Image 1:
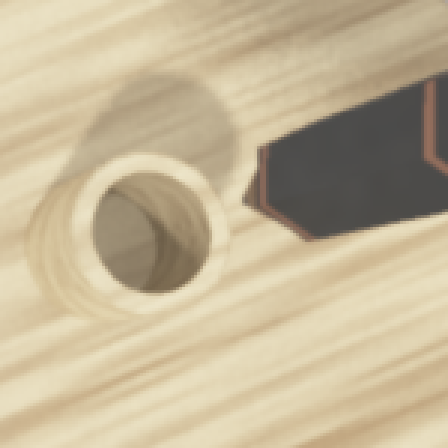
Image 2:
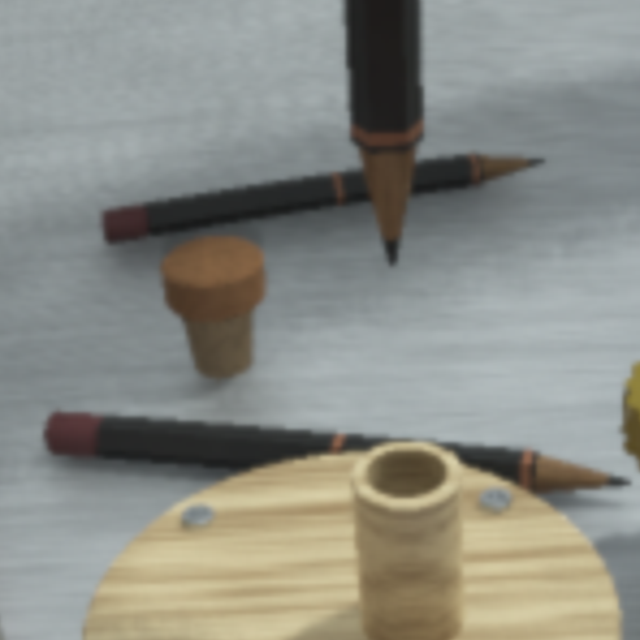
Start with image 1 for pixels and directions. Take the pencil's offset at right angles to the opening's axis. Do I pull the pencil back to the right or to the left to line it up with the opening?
left
